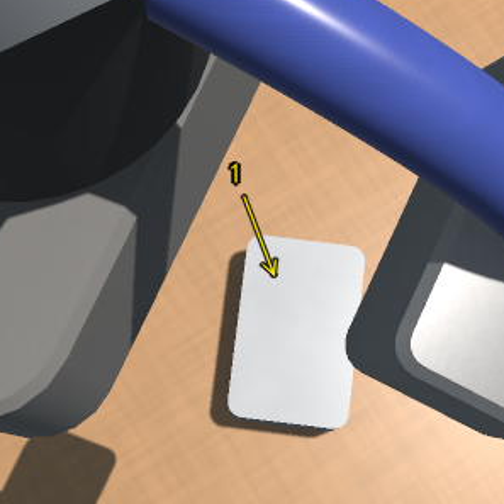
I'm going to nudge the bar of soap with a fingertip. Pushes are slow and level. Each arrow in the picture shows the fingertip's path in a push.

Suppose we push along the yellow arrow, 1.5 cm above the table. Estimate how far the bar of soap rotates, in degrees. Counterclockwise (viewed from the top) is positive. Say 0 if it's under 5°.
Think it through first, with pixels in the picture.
The push goes from (244, 196) to (273, 274).
In the picture, it goes mostly down.
The center of mass is at (295, 334).
The push's line passes through the center of mass.
Pushing down, through the center of mass, slides it with almost no turn.
Answer: 0
